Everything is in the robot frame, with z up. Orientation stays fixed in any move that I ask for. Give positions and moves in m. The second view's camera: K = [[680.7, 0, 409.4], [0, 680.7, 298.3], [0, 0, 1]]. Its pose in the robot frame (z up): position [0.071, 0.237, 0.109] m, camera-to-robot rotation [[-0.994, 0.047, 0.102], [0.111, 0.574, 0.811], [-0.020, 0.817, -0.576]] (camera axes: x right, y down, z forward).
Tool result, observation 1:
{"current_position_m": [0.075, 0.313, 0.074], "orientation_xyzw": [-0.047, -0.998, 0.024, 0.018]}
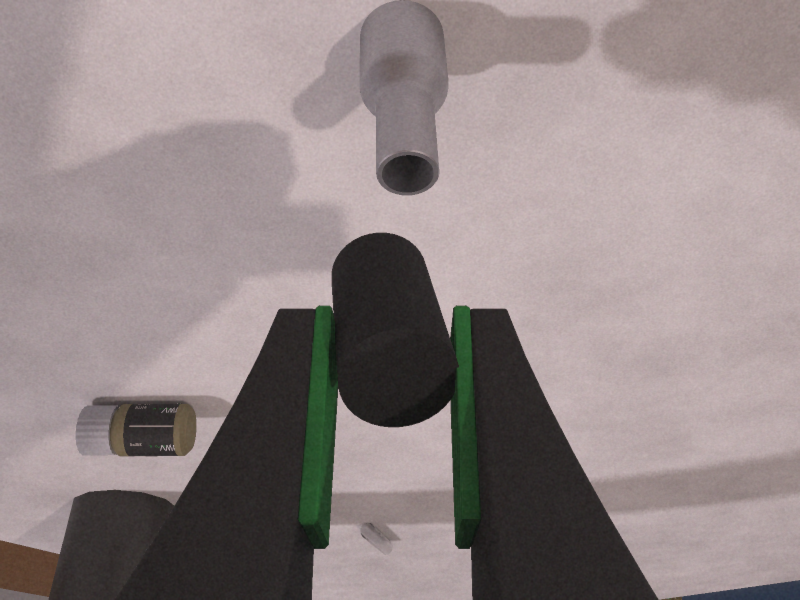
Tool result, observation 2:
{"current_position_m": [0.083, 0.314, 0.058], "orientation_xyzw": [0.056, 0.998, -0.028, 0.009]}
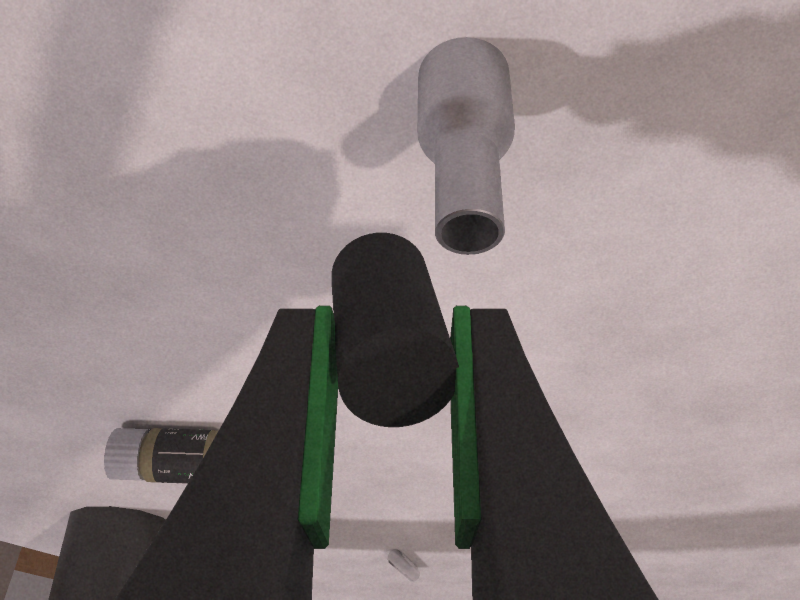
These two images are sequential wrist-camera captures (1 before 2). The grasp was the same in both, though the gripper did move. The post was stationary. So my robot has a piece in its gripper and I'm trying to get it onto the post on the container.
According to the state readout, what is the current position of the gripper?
[0.083, 0.314, 0.058]

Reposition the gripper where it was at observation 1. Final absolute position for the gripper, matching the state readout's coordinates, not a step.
[0.075, 0.313, 0.074]
